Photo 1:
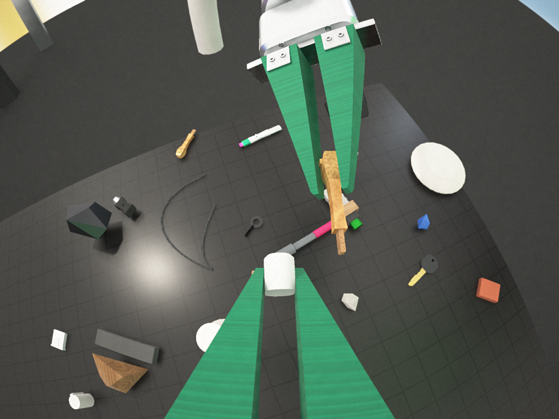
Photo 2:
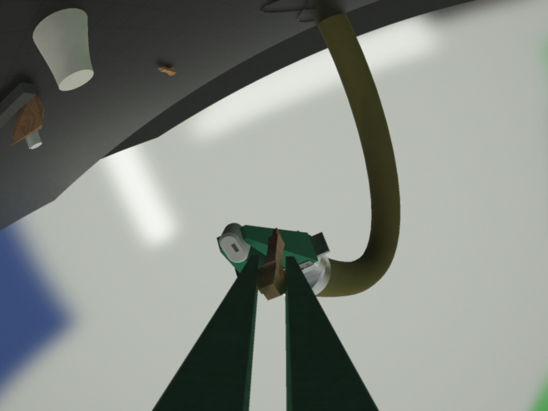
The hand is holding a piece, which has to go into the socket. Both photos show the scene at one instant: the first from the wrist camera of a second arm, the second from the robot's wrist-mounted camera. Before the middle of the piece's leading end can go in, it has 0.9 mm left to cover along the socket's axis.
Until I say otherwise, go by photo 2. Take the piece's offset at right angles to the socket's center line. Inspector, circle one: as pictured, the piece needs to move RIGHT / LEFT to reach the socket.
Left
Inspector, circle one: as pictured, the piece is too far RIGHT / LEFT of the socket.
Right
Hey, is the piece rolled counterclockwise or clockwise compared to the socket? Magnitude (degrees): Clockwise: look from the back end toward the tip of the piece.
Can't tell exactly from this view: probably between 12 degrees clockwise and 17 degrees counterclockwise. A closer look or another angle would help.
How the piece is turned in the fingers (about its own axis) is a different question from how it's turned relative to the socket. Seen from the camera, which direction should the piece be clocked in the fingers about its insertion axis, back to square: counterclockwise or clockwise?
clockwise
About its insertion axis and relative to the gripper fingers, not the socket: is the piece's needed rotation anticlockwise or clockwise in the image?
clockwise
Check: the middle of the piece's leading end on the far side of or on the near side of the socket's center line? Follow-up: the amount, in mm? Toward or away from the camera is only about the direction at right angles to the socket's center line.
Near side, 19 mm
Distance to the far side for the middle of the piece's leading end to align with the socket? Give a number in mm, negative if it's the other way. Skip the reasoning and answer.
+19
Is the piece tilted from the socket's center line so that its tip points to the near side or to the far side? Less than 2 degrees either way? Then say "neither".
neither
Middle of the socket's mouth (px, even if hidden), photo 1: x=282, y=258
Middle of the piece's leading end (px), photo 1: x=342, y=253
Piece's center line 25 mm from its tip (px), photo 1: x=336, y=205
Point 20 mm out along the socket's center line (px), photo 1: x=280, y=219
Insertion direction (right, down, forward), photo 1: [0.04, 0.91, -0.42]
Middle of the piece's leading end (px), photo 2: x=277, y=231
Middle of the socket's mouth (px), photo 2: x=235, y=247
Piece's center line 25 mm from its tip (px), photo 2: x=274, y=253
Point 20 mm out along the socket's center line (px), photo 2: x=228, y=265
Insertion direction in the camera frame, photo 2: [0.07, -0.35, 0.94]
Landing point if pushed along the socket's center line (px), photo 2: x=277, y=231
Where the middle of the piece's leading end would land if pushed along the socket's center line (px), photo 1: x=342, y=255
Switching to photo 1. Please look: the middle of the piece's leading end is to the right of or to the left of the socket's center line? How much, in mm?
Right, 28 mm
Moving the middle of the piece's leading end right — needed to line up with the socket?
No
